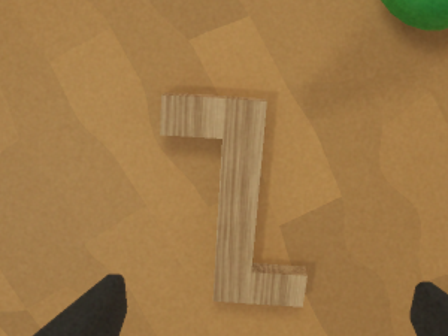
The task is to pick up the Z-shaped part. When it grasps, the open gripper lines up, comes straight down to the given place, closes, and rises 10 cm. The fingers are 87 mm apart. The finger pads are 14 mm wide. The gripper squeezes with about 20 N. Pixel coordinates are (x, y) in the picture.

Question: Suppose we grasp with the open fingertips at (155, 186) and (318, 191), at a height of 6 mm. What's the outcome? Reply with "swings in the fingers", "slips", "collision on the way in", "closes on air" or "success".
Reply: success
